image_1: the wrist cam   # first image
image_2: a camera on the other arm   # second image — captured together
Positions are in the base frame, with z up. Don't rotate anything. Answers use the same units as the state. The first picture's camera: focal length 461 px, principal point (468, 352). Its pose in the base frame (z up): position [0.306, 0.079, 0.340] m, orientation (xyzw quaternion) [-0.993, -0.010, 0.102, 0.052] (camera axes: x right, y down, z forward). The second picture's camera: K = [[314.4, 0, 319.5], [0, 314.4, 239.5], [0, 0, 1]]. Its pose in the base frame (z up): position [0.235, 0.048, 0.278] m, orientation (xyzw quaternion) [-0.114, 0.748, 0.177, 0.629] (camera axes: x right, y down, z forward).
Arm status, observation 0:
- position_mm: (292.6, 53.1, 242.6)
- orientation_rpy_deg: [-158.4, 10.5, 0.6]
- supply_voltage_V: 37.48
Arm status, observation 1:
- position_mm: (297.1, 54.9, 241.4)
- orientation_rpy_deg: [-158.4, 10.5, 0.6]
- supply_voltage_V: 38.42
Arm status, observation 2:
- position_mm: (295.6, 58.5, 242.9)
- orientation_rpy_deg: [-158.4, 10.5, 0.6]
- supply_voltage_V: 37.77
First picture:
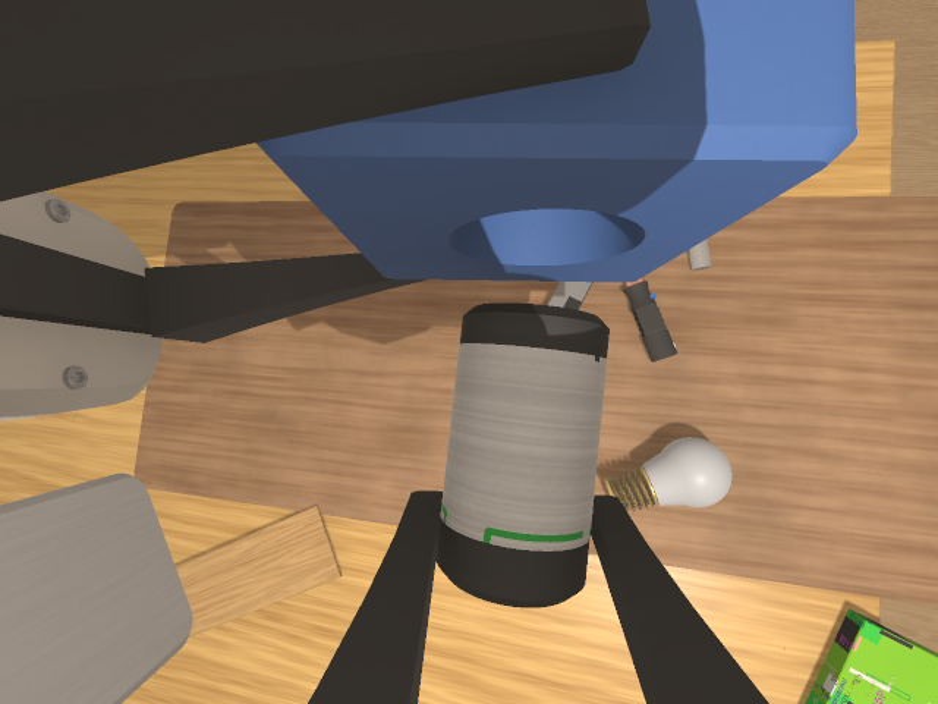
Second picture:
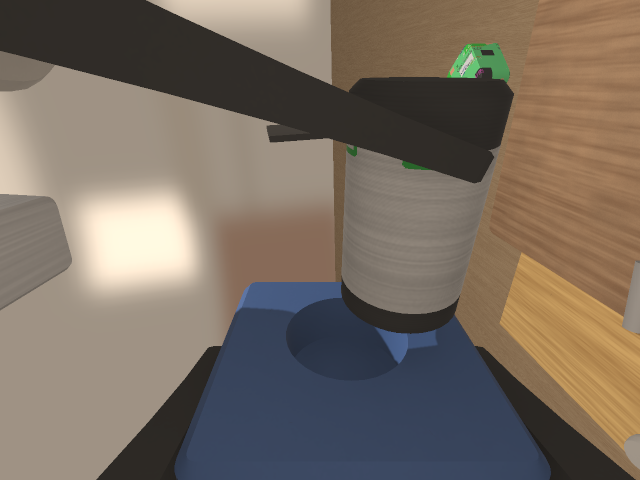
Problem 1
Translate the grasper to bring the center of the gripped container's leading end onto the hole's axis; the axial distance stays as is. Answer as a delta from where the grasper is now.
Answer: (2.0, -0.7, 12.5)
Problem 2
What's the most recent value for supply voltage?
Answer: 37.77 V
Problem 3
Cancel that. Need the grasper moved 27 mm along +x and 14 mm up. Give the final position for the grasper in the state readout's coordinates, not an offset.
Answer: (322.6, 58.5, 256.9)
